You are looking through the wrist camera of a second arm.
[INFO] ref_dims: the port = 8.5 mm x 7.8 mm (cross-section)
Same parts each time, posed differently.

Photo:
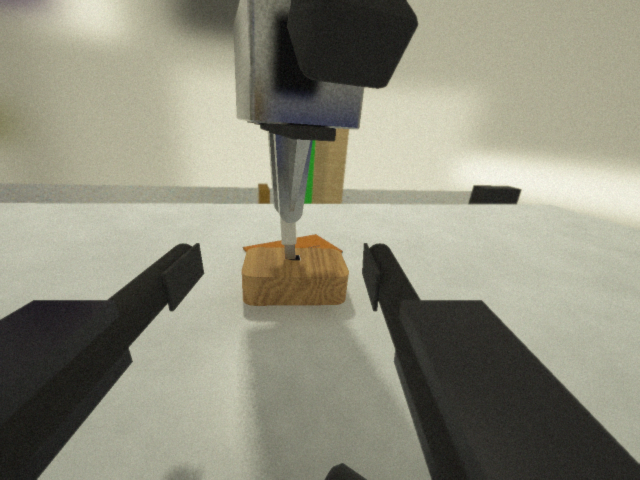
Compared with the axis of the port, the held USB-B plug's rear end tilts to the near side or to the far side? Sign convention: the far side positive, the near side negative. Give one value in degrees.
+2.9
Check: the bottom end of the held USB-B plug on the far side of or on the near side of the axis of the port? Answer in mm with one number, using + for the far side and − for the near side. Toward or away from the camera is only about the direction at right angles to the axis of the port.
-0.7
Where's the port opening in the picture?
[294, 257]
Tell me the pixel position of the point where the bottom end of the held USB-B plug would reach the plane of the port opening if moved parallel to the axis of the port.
[290, 258]
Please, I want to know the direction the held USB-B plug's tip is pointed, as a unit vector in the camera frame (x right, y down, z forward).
[0.02, 0.94, 0.34]
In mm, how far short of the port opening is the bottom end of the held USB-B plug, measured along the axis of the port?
0.6 mm

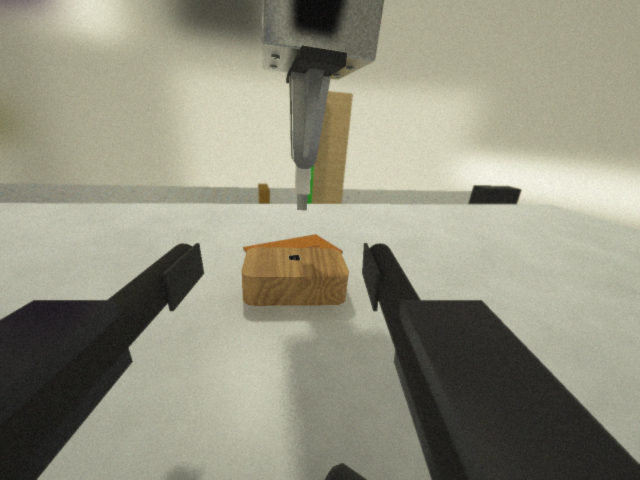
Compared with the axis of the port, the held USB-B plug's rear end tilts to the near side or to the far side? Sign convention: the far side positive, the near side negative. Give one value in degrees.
+3.1
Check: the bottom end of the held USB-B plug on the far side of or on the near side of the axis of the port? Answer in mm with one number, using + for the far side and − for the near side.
+11.9
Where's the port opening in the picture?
[294, 257]
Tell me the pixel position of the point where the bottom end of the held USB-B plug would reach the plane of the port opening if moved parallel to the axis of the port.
[299, 251]
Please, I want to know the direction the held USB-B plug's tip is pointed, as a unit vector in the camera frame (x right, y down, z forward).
[-0.05, 0.94, 0.33]
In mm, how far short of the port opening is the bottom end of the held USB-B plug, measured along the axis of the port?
34.1 mm

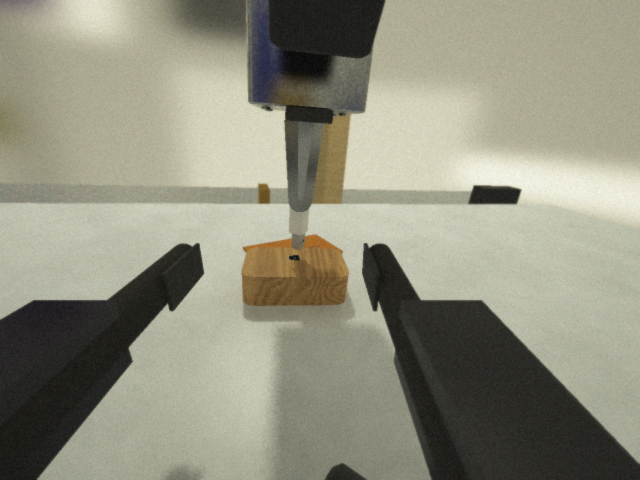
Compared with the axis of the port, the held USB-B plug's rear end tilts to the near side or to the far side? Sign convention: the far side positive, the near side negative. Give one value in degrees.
+1.6
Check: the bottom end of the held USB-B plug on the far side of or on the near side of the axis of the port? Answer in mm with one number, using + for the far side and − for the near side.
+0.3
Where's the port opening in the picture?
[294, 257]
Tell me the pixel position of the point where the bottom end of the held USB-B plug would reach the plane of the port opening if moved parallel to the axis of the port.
[297, 257]
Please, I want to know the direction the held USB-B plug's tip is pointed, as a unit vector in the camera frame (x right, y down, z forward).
[-0.08, 0.93, 0.36]
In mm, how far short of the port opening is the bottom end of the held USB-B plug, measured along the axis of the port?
8.3 mm

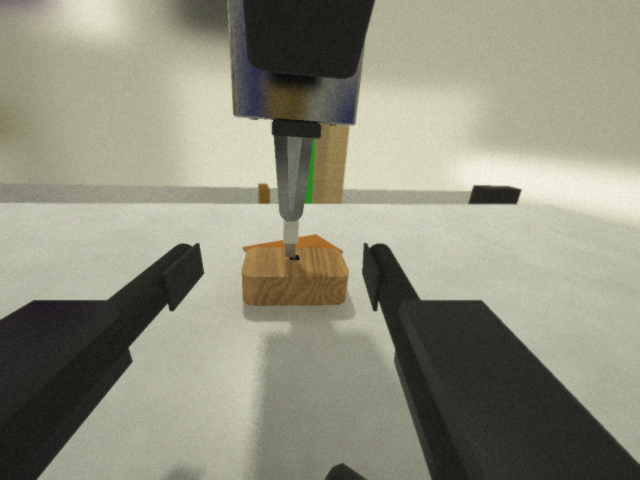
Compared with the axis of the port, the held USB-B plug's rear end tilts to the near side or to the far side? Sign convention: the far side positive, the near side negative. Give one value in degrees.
-2.0
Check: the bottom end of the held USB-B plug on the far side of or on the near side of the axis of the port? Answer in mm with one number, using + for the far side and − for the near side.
-3.2
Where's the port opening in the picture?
[294, 257]
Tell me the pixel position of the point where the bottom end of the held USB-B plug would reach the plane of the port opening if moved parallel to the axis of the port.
[289, 259]
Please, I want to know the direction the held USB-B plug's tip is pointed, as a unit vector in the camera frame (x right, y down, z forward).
[-0.07, 0.91, 0.42]
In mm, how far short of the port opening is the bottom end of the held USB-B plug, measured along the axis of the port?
3.6 mm

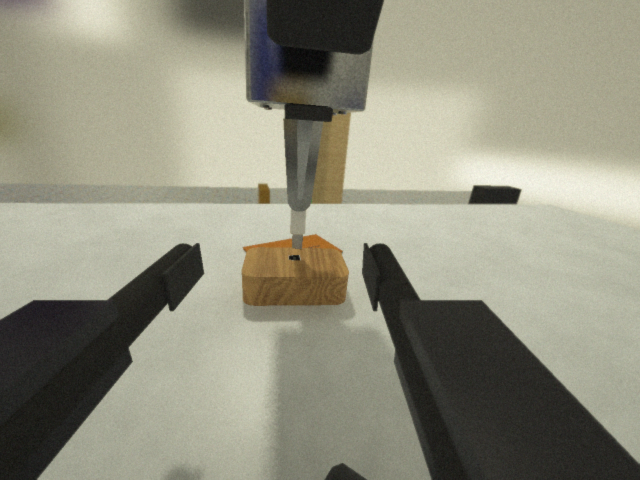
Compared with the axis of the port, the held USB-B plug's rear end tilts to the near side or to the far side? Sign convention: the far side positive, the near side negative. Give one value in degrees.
0.0
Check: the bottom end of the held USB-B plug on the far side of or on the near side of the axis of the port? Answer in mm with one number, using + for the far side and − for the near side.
-0.4
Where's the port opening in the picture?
[294, 257]
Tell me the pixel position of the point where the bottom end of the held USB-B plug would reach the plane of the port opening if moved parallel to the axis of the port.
[296, 258]
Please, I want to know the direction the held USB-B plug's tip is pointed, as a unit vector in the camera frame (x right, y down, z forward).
[-0.07, 0.92, 0.38]
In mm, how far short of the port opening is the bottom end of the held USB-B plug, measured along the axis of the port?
9.0 mm

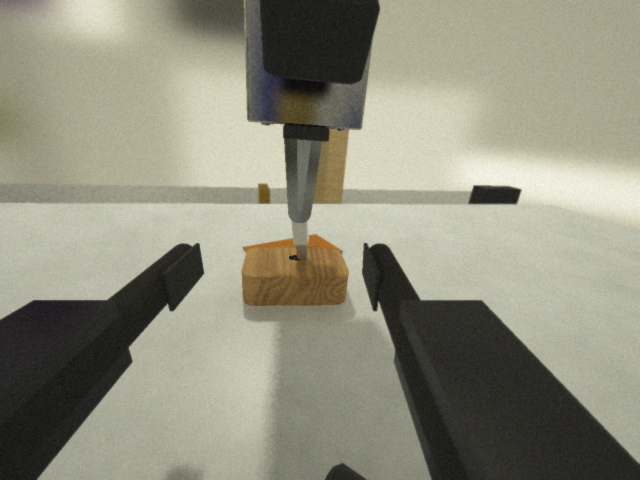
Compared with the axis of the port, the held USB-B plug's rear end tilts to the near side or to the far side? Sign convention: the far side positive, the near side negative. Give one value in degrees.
+2.0
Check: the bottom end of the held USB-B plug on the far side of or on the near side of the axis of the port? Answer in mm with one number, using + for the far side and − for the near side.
+0.1
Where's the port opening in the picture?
[294, 257]
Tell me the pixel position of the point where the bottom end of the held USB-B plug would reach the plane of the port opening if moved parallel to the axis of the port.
[302, 258]
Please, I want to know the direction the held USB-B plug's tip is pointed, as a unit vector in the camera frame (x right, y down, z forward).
[0.04, 0.93, 0.36]
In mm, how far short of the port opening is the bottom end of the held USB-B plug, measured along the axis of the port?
0.6 mm

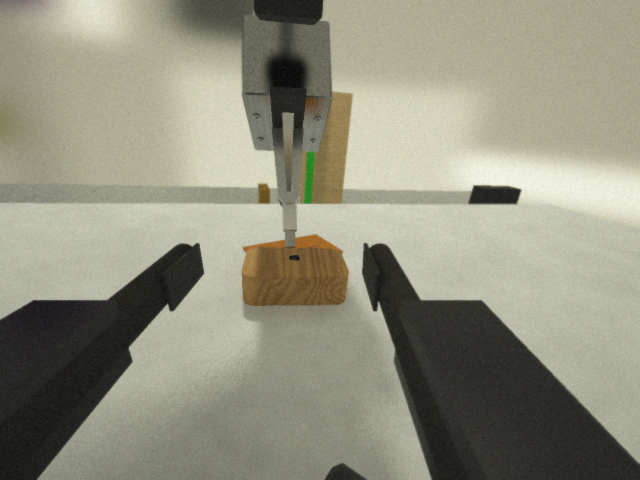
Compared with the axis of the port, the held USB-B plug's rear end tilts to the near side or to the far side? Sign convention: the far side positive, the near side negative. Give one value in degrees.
+29.8
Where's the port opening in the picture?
[294, 257]
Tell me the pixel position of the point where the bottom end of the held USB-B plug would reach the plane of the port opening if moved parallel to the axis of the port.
[289, 257]
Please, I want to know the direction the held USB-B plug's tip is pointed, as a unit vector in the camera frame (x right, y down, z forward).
[0.03, 0.99, -0.12]
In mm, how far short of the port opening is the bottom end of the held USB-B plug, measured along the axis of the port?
8.3 mm
